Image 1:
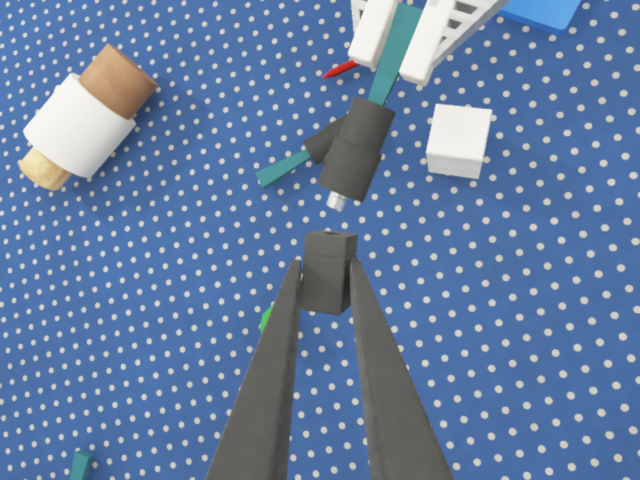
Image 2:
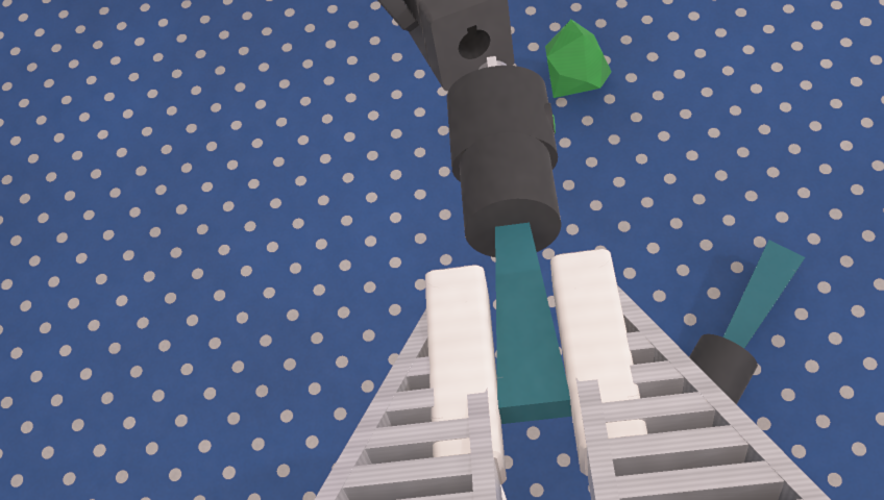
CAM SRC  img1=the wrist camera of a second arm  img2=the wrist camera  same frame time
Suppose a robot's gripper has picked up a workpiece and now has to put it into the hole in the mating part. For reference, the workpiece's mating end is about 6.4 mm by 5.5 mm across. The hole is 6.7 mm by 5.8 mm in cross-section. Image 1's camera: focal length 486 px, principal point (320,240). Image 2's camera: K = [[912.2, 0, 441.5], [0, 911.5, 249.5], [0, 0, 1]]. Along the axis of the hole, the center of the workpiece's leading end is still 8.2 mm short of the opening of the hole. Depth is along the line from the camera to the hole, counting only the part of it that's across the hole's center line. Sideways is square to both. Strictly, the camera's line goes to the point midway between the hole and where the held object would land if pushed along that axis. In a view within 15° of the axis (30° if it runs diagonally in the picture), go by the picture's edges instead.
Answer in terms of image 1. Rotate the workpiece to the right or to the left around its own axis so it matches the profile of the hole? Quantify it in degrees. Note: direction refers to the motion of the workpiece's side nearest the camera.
0.0°

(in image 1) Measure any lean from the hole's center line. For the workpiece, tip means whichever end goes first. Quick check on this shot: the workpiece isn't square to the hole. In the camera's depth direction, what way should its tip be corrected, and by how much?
Toward the camera, 5.5°

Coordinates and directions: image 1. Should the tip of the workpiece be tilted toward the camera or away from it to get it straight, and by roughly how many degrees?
Toward the camera, 5.5°

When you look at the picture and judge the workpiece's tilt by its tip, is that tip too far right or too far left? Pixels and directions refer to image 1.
The tip is too far left.

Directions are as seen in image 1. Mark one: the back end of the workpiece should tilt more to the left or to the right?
left
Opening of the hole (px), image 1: (332,233)
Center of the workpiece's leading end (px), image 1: (334,207)
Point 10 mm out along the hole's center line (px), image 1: (334,201)
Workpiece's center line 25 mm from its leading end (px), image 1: (364,130)
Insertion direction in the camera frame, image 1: [-0.06, 0.99, 0.11]
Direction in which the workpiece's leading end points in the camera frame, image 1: [-0.36, 0.91, 0.20]
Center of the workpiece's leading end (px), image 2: (493,73)
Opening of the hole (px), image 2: (474,44)
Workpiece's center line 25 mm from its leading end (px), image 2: (507,187)
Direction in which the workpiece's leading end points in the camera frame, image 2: [-0.05, -0.78, 0.63]
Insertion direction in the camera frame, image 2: [-0.36, -0.70, 0.62]
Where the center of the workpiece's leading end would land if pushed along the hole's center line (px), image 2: (474,44)
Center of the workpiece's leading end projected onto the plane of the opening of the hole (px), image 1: (332,233)
